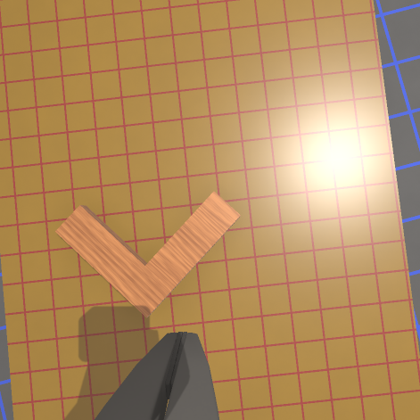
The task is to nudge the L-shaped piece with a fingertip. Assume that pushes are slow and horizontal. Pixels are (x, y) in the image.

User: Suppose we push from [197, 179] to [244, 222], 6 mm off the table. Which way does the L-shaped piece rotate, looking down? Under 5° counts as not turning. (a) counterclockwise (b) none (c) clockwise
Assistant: c
